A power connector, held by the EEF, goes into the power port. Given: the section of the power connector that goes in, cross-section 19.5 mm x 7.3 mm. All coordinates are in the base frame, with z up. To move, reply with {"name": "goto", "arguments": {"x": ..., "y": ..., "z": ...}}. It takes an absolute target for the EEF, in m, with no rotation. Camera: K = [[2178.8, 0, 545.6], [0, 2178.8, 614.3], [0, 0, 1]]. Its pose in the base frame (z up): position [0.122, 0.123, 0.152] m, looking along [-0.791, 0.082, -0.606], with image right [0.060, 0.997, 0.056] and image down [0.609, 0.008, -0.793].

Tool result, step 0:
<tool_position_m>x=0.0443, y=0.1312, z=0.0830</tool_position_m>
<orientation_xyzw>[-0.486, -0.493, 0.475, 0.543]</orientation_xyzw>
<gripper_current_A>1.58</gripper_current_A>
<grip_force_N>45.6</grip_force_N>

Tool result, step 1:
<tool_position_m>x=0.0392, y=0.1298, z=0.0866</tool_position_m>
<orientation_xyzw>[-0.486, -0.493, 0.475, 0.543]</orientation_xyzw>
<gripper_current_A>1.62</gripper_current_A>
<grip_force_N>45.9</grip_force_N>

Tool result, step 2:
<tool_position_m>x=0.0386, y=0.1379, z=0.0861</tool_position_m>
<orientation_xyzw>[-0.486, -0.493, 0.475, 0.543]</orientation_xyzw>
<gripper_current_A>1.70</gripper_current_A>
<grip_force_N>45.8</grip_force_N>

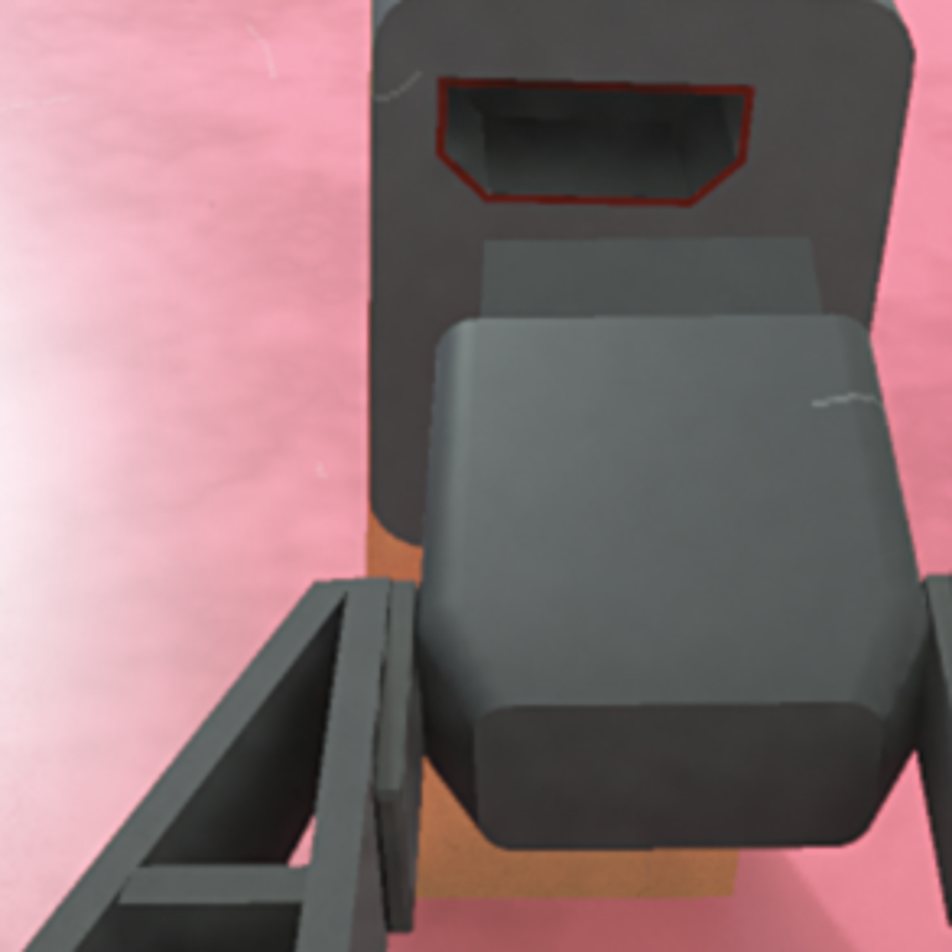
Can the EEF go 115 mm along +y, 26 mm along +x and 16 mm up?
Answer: {"name": "goto", "arguments": {"x": 0.0646, "y": 0.2529, "z": 0.1021}}
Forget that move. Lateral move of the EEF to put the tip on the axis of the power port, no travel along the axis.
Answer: {"name": "goto", "arguments": {"x": 0.0386, "y": 0.1360, "z": 0.0871}}
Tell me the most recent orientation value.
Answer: [-0.486, -0.493, 0.475, 0.543]
